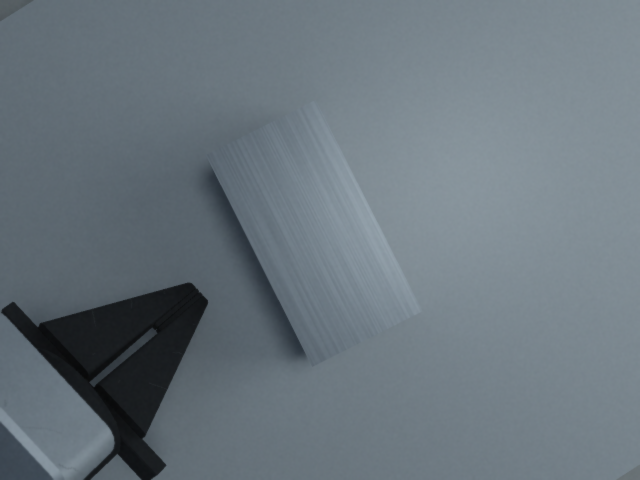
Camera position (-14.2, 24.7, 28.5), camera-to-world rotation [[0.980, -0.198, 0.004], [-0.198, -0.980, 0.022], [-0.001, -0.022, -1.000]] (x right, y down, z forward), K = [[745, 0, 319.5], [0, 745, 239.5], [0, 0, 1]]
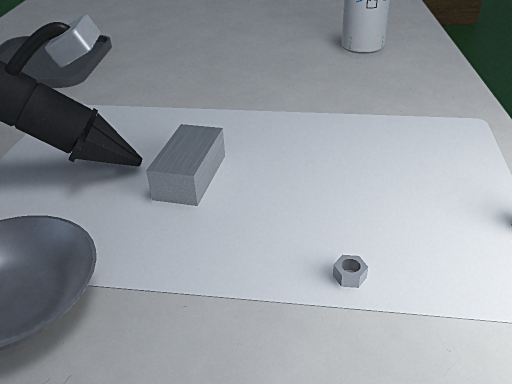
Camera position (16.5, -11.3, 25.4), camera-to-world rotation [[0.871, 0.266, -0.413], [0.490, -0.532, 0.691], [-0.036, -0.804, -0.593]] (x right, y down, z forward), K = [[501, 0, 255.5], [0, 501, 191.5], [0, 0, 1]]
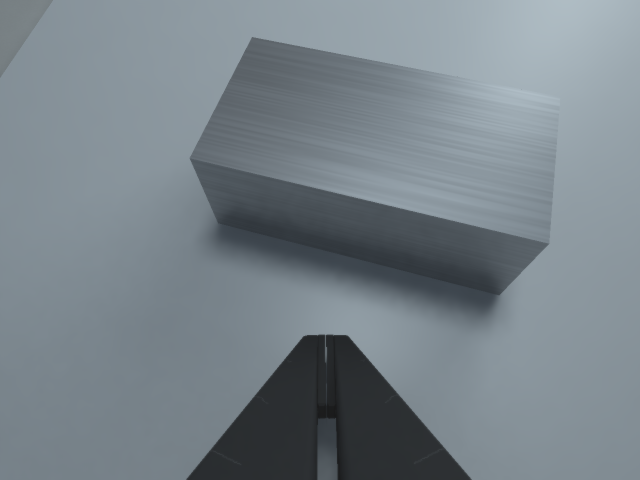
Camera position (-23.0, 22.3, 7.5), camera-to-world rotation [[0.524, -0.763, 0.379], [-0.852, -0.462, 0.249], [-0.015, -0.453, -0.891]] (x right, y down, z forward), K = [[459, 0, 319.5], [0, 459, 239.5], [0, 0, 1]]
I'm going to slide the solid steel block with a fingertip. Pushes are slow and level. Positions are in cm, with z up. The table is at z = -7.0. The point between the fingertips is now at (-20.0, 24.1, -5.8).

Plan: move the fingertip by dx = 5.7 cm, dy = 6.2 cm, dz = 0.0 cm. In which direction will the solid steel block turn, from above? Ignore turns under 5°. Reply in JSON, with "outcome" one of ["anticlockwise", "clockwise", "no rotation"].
{"outcome": "clockwise"}

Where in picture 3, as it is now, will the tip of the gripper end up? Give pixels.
(263, 125)

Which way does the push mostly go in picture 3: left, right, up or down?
up
